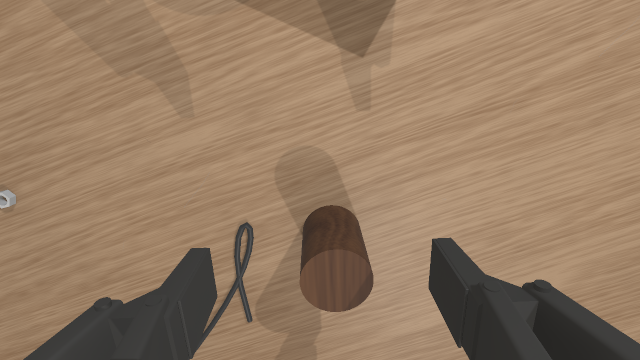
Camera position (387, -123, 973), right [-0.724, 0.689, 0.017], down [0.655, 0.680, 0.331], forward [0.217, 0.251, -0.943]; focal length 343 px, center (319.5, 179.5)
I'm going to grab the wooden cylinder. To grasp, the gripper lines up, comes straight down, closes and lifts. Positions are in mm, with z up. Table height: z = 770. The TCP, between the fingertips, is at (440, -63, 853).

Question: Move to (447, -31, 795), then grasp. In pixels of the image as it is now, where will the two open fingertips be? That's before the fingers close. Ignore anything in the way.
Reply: (274, 255) and (421, 249)

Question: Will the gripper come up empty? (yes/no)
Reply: no
